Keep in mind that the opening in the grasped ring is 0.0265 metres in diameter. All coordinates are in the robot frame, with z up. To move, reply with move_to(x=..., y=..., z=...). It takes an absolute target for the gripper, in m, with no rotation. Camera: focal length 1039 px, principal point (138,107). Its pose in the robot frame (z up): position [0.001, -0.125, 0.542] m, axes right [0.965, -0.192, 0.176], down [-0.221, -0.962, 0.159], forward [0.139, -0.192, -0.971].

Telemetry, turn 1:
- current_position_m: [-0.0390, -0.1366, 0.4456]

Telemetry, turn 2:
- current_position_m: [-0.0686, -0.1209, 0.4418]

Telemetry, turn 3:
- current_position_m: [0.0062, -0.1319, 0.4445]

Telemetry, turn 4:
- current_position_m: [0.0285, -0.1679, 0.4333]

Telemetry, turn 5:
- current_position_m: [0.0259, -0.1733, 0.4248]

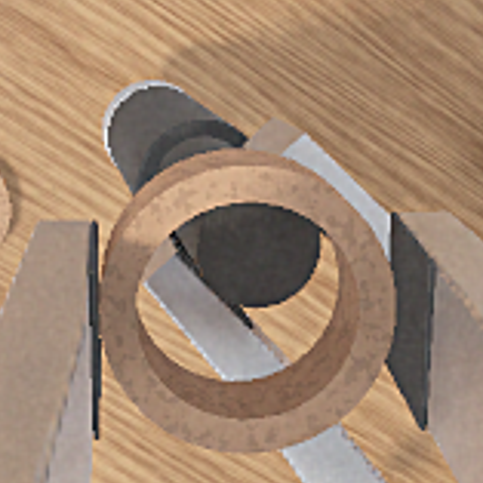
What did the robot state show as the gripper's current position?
[0.0259, -0.1733, 0.4248]

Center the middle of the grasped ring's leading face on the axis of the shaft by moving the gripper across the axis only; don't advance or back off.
move_to(x=0.0302, y=-0.1701, z=0.4249)

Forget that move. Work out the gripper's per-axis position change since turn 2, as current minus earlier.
[0.0945, -0.0524, -0.0170]
